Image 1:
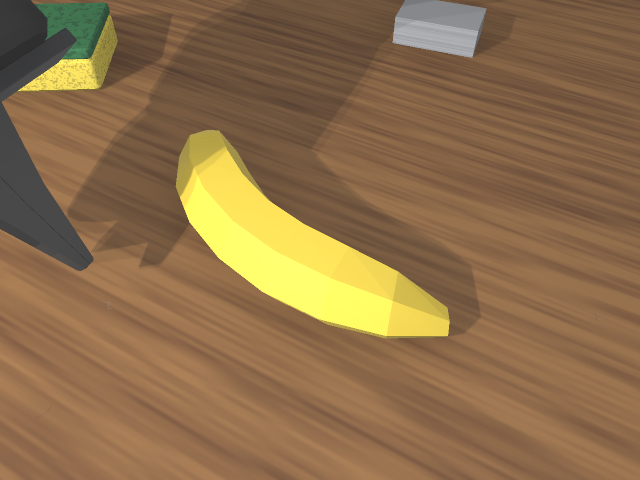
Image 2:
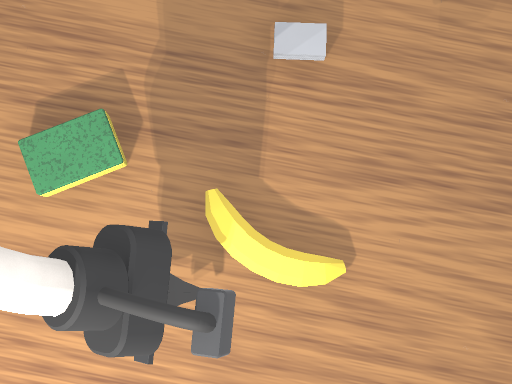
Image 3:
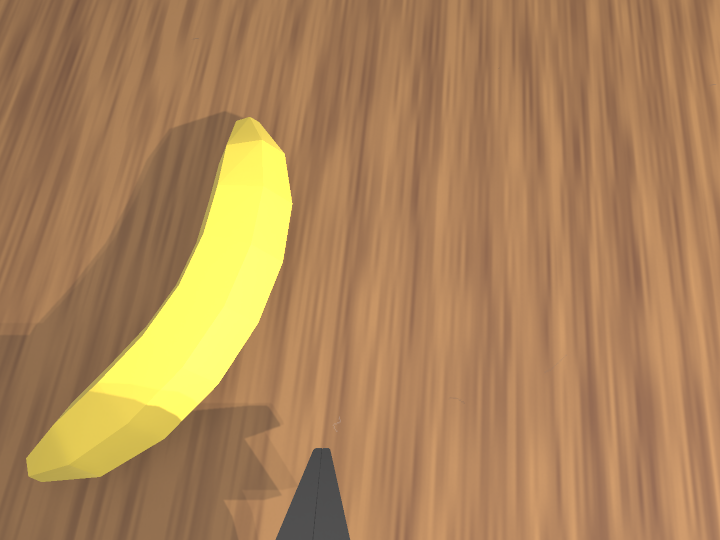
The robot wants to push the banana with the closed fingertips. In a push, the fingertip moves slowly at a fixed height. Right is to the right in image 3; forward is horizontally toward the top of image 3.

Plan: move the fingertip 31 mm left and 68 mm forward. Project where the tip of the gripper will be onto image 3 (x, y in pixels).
(243, 251)

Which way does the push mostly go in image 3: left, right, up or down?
up

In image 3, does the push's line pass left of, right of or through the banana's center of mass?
Right of it

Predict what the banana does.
It slides, and turns counterclockwise by about 15° (seen from above).

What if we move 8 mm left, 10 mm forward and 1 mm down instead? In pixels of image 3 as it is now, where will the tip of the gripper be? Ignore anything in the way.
(297, 418)

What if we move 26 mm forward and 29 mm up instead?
(315, 365)

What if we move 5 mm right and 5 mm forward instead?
(337, 437)
